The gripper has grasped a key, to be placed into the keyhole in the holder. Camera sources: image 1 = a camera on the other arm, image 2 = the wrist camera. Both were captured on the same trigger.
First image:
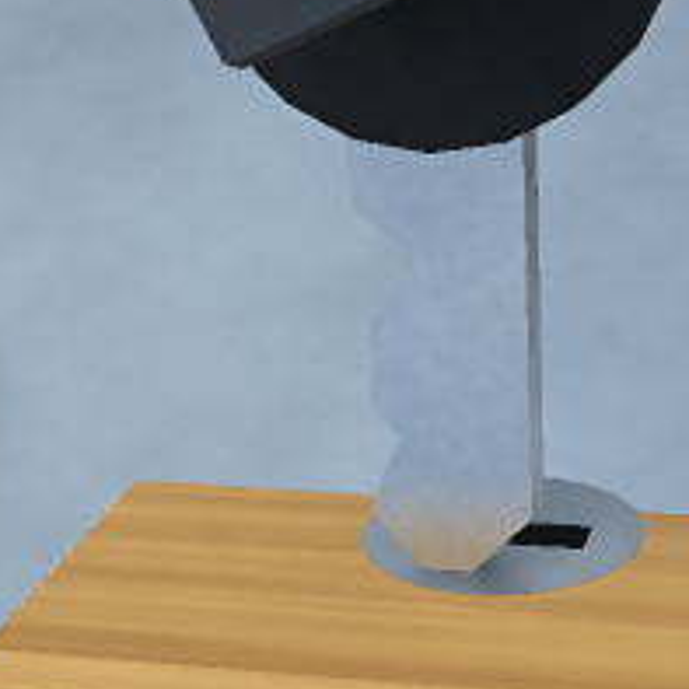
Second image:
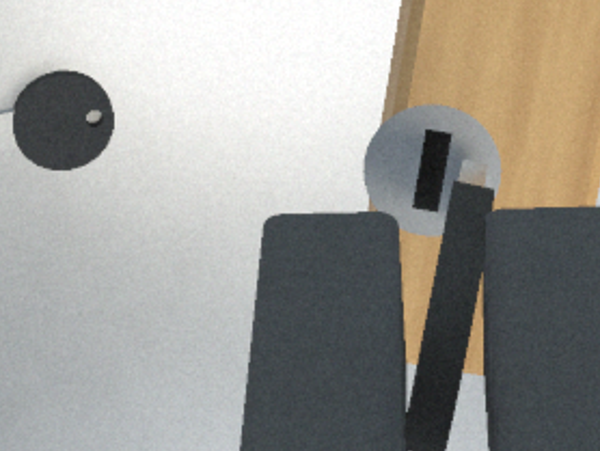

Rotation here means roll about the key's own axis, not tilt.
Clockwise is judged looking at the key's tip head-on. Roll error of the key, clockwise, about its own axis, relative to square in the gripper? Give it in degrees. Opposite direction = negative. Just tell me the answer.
-12

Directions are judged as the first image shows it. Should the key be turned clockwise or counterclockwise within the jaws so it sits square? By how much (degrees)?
counterclockwise, 12°

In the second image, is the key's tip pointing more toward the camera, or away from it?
away

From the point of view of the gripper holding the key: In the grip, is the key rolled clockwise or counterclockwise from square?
clockwise

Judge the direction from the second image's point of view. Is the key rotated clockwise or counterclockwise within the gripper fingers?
clockwise
